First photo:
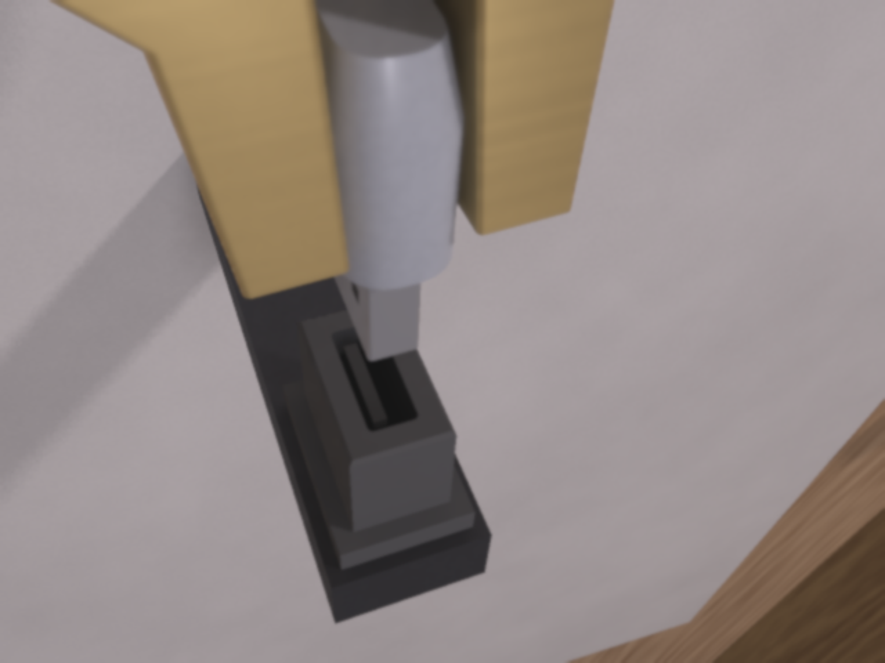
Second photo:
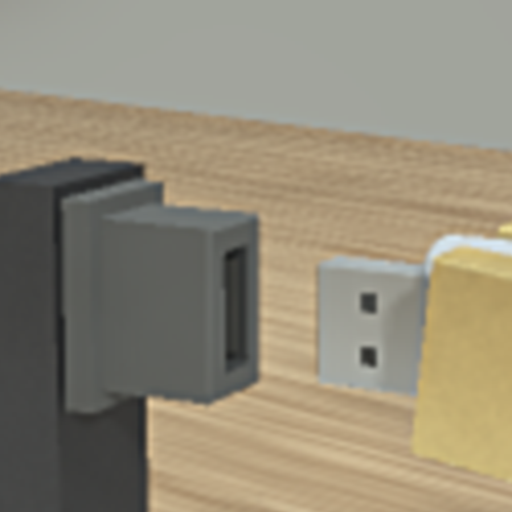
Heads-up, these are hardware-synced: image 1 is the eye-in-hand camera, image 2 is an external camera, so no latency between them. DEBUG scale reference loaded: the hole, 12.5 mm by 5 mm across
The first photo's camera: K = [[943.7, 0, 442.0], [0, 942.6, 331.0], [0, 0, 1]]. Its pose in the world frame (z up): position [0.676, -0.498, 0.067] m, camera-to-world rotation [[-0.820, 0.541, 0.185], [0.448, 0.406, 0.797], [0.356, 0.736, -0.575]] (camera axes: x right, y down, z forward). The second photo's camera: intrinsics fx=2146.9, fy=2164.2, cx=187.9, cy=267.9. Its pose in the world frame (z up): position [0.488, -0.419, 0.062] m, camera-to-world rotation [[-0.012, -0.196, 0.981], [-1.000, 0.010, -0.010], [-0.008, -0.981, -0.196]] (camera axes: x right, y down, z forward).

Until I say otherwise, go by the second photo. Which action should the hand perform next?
It's lined up and straight, so push it straight in.
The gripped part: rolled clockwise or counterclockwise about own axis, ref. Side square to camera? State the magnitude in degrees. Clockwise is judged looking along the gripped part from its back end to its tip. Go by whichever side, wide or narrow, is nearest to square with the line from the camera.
Counterclockwise, 14.2 degrees
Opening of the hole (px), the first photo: [373, 374]
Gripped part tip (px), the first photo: [372, 305]
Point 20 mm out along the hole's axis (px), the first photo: [370, 226]
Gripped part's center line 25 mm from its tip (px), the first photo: [367, 66]
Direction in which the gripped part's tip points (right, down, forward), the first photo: [-0.05, 0.63, 0.78]
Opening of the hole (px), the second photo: [236, 308]
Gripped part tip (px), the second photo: [326, 319]
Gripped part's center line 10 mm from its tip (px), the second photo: [419, 330]
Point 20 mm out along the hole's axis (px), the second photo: [416, 330]
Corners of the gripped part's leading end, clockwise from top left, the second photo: [316, 263], [337, 255], [336, 373], [316, 383]
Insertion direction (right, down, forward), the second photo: [-0.86, -0.09, 0.50]
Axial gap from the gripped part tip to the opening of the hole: 10.3 mm
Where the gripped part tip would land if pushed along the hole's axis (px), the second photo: [236, 308]
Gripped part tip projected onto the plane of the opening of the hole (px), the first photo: [373, 374]
